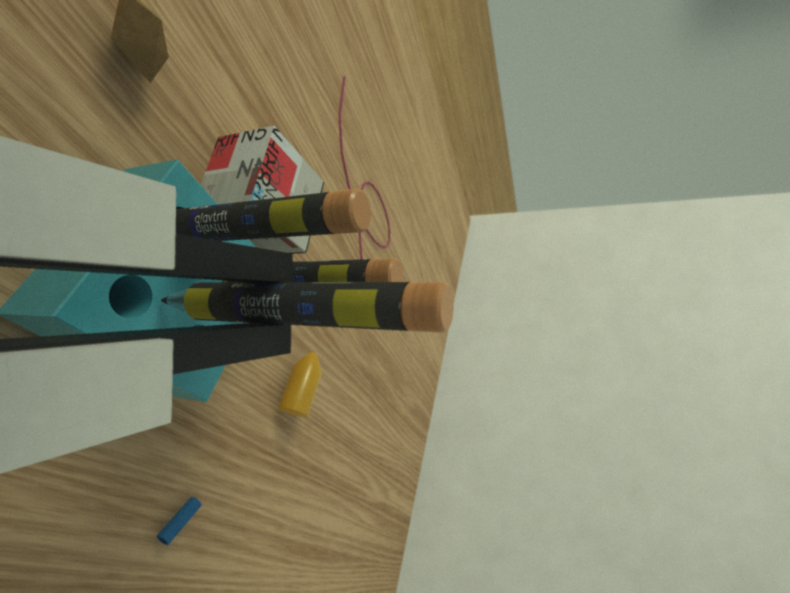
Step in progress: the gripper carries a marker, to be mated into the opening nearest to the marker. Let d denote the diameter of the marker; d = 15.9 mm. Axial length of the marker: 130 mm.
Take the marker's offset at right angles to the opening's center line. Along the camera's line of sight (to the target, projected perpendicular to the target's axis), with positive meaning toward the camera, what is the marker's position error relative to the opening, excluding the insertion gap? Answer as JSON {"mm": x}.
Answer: {"mm": -12.5}
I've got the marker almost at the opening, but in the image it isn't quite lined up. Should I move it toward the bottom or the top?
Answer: top
